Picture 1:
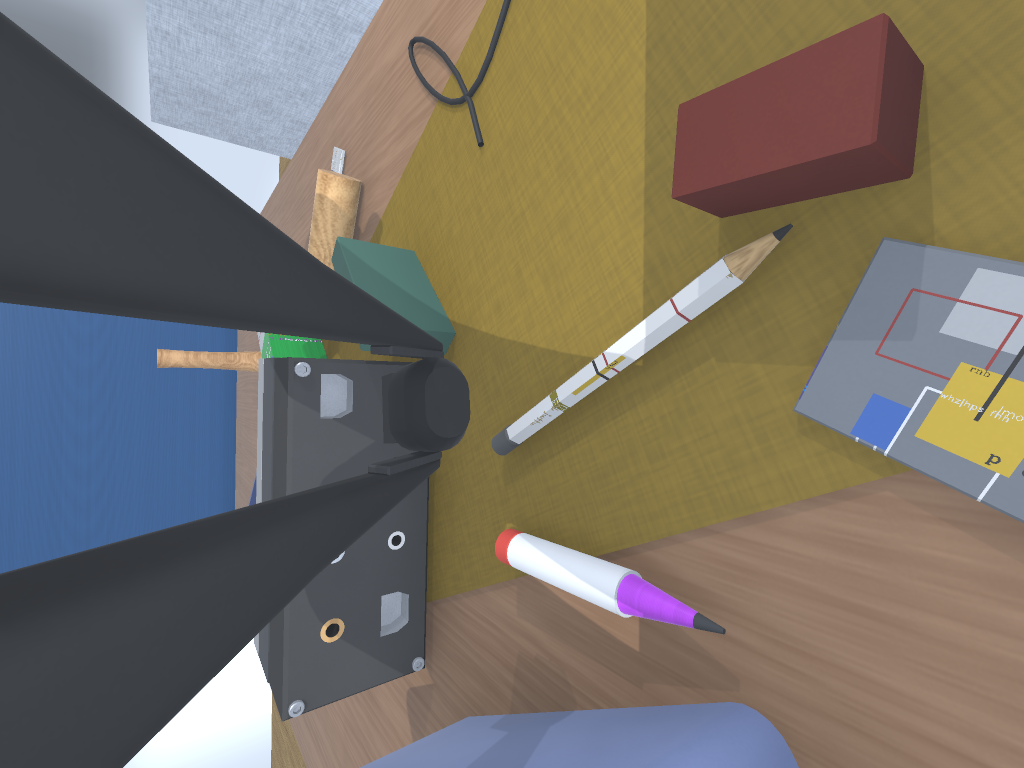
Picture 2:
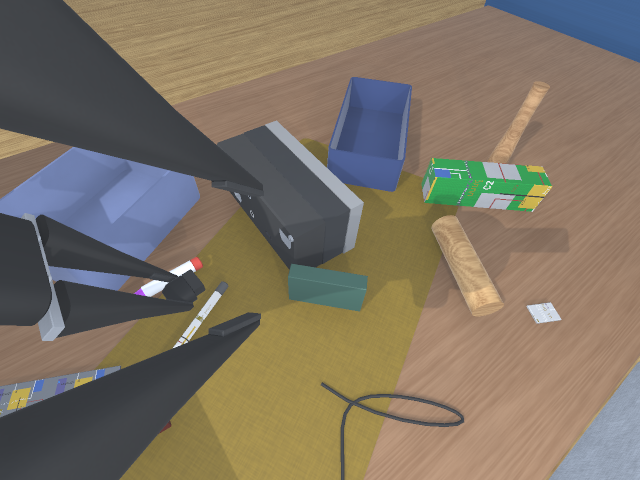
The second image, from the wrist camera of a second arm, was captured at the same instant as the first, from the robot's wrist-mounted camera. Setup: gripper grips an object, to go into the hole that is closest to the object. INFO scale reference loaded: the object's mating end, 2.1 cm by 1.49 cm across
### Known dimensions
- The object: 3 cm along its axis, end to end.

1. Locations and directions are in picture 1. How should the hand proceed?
Tilt the object's back end 7° down in the image and 2° farther from the camera, pivoting on its leading end. Shift the object 0.9 mm up in the image and 4.6 mm farther from the camera. Then guide it straight in.
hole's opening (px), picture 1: x=337, y=396
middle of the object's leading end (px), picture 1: x=404, y=409
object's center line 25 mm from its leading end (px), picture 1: x=439, y=403
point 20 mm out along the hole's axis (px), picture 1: x=350, y=398
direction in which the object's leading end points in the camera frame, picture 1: [-0.58, 0.11, 0.81]
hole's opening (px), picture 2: x=285, y=239
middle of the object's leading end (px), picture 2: x=199, y=280
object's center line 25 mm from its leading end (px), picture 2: x=173, y=297
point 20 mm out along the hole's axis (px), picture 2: x=267, y=248
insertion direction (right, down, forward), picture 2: [0.82, -0.44, 0.37]
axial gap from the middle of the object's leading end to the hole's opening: 90.2 mm
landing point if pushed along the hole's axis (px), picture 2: x=285, y=236
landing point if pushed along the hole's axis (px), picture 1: x=327, y=396

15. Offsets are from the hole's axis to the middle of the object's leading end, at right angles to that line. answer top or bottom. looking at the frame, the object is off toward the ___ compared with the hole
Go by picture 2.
top

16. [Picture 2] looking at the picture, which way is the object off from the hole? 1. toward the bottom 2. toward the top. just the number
2
